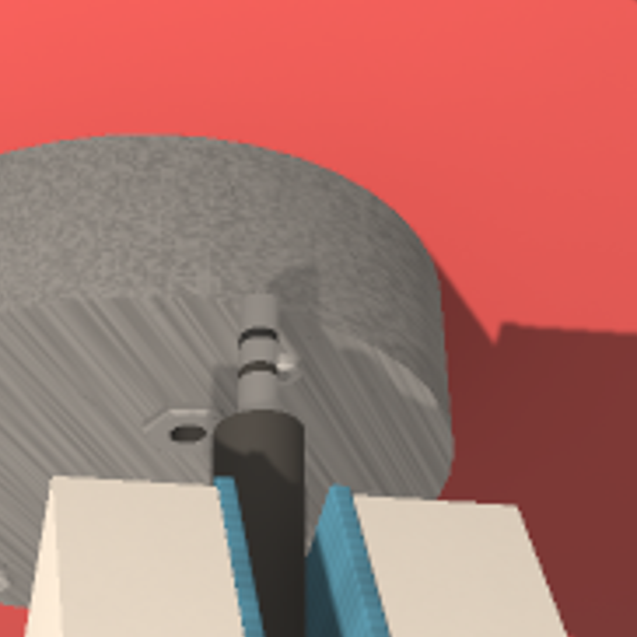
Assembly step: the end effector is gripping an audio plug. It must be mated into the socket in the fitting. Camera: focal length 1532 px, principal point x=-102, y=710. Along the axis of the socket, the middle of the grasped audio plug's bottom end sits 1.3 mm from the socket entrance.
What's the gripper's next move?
Shift the audio plug 7.2 mm left and 25.6 mm away from the camera. Then guide it straight in.
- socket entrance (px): x=187, y=433
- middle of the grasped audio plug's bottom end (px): x=259, y=299
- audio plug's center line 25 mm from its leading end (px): x=257, y=545
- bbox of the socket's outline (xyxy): [169, 424, 206, 443]
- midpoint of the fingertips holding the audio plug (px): x=256, y=564
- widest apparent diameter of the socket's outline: 37 px
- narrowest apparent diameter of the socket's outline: 19 px
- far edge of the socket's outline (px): x=188, y=443
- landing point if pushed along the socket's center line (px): x=258, y=287
